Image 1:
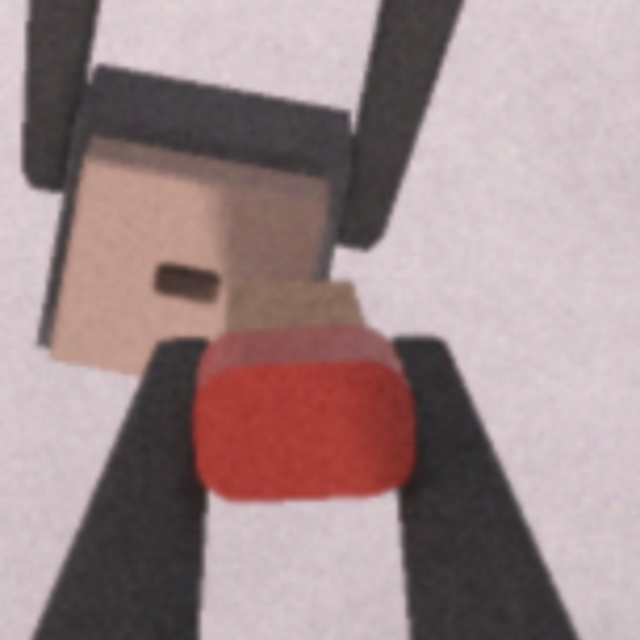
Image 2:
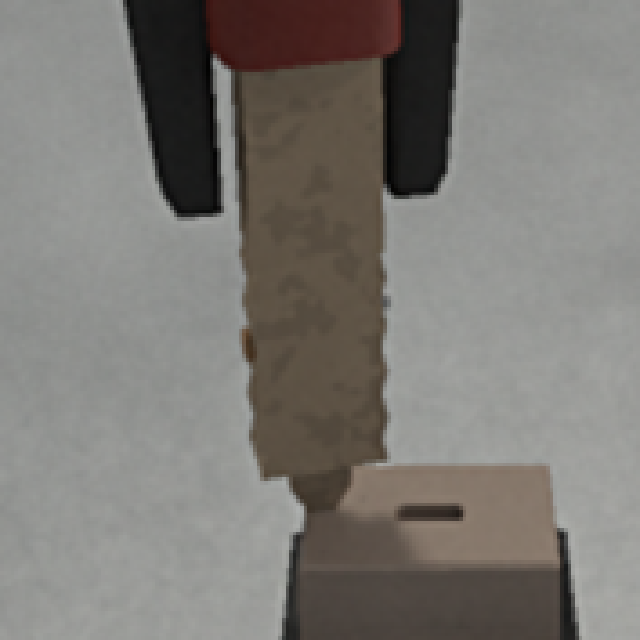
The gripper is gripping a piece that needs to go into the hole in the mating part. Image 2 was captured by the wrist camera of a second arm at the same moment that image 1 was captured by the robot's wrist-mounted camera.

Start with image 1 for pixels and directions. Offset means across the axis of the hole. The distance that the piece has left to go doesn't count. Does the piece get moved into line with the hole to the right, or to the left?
left

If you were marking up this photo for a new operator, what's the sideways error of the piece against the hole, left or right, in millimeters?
Right, 7.9 mm

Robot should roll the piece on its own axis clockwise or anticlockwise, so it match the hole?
clockwise

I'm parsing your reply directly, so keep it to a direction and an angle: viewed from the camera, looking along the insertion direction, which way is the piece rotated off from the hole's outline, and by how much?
counterclockwise 13.3°

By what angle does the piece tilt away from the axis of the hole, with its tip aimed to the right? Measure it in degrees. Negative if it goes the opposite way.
-0.6

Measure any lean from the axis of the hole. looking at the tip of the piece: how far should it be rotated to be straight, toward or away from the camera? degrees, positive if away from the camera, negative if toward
-11.5°

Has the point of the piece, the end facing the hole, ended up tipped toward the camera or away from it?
Away from it

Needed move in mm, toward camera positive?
1.0 mm

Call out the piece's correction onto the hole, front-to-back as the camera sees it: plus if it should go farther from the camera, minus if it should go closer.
-1.0 mm
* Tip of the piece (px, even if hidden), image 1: (290, 310)
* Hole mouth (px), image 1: (187, 283)
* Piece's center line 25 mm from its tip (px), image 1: (295, 357)
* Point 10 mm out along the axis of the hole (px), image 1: (179, 326)
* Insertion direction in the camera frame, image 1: [0.02, -0.18, 0.98]
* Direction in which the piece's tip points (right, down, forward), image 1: [-0.01, 0.02, 1.00]
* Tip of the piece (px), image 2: (321, 506)
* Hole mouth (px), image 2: (429, 512)
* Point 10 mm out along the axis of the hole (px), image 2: (428, 388)
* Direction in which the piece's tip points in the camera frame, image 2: [-0.02, 0.83, 0.55]
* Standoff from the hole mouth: 0.3 mm
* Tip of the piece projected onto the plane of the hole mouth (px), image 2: (321, 510)
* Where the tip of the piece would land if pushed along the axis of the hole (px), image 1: (290, 309)
